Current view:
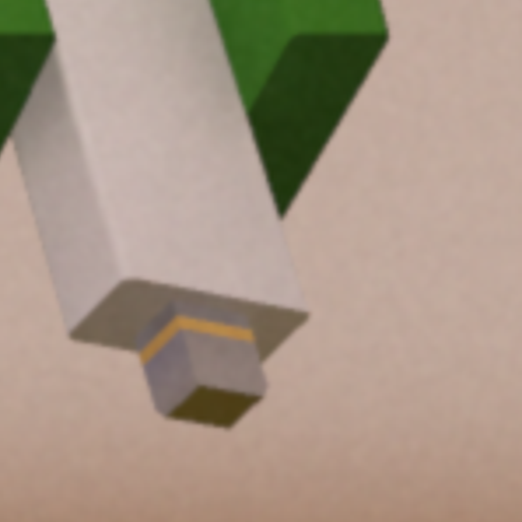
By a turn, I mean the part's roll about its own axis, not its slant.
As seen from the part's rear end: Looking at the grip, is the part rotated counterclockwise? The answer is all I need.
Yes
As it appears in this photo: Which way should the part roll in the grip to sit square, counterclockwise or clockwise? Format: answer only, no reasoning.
Counterclockwise
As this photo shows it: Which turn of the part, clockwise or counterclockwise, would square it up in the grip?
Counterclockwise
